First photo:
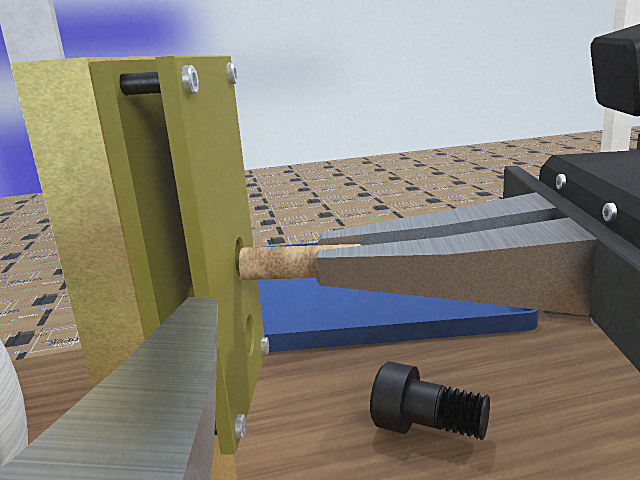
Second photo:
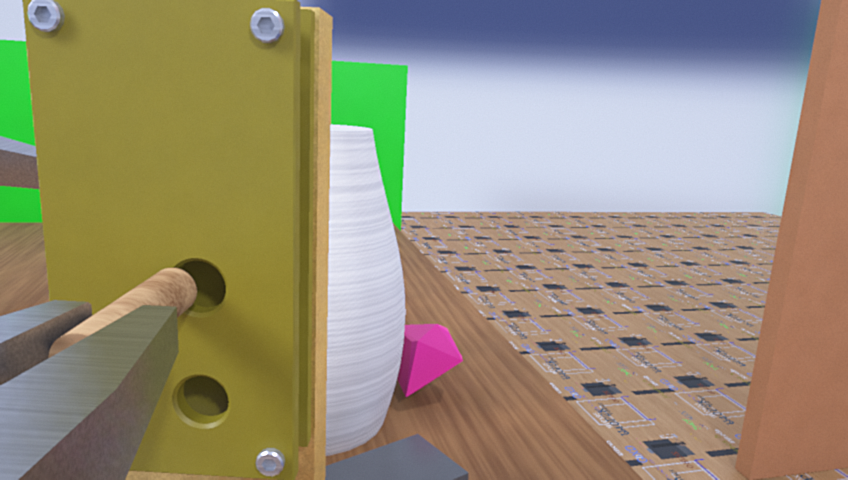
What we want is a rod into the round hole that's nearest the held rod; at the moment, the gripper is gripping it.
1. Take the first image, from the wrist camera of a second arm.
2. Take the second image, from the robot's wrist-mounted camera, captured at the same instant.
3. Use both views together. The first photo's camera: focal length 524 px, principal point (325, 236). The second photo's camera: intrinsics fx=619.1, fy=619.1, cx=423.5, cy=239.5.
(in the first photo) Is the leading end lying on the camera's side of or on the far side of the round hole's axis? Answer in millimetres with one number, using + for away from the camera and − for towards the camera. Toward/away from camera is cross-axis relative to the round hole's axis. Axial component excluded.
-4.2
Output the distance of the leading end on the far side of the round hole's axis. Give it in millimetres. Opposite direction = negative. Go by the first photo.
-4.2
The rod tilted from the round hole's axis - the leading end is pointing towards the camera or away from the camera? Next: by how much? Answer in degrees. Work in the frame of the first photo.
0 deg
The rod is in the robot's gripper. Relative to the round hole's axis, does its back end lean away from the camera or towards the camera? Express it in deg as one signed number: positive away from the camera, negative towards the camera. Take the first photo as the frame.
0
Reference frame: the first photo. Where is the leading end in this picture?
(242, 263)
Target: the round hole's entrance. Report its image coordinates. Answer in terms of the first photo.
(240, 258)
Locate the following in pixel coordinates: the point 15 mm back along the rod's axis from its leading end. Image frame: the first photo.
(290, 262)
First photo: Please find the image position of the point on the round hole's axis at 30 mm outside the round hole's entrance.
(332, 254)
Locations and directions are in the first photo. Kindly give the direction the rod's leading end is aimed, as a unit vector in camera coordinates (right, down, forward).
[-1.00, 0.03, 0.06]
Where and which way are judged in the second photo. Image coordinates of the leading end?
(174, 289)
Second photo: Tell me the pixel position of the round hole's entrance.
(197, 288)
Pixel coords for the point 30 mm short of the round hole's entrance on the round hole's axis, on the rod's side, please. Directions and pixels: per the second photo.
(132, 339)
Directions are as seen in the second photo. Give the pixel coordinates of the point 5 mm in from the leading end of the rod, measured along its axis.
(164, 297)
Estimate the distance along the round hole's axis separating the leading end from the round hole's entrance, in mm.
1.7 mm
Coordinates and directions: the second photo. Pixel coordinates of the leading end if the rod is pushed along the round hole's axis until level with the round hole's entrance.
(177, 287)
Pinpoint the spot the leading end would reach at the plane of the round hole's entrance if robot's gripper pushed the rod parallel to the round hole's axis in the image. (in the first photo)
(237, 264)
